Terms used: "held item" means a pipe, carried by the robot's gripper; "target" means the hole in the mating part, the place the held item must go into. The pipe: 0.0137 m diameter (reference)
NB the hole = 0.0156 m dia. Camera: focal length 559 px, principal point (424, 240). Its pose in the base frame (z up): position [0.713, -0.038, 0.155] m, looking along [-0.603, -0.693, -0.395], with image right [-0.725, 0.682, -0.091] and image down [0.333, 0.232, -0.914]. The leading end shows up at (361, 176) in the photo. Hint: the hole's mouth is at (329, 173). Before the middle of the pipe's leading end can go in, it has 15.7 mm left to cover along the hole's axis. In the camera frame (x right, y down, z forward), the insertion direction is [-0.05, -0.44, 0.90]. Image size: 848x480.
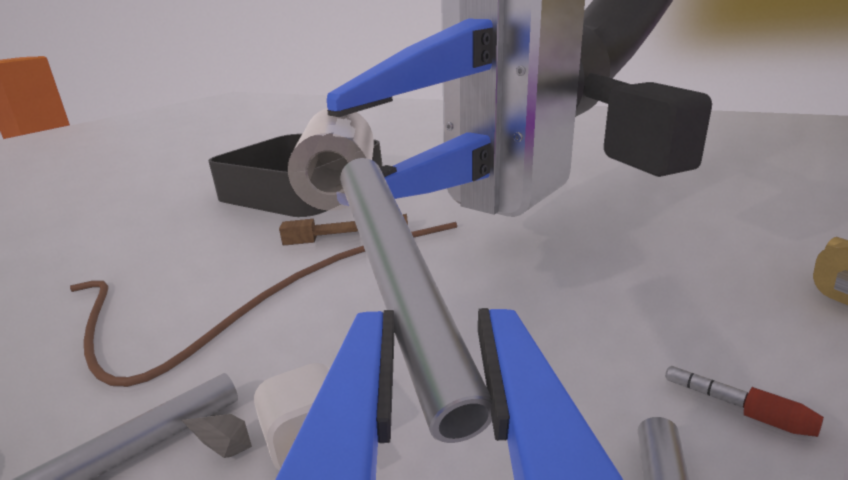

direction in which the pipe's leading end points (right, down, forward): [-0.29, -0.56, 0.78]

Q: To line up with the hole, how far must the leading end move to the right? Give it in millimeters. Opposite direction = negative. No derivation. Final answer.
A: -11

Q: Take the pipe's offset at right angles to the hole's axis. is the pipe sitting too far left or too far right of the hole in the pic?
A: too far right

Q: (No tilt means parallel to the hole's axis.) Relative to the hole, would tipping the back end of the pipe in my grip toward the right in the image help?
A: No

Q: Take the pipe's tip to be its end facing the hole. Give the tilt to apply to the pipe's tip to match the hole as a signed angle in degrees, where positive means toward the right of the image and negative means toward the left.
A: +16.0°
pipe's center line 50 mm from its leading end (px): (398, 266)

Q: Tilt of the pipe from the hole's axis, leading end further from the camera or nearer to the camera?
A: nearer

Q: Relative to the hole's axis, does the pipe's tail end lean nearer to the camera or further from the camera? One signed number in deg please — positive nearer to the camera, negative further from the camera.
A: -5.6
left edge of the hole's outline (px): (307, 167)
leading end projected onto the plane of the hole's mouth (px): (363, 162)

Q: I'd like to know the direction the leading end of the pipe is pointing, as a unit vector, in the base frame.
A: [-0.45, -0.86, 0.23]

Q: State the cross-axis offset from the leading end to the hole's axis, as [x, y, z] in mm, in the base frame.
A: [9.5, -8.4, -2.8]

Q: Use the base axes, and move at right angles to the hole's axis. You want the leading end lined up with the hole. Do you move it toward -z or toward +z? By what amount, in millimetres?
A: -z, 3 mm

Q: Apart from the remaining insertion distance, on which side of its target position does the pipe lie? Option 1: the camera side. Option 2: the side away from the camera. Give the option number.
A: 1

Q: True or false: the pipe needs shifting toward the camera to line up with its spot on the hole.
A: False
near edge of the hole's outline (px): (333, 152)
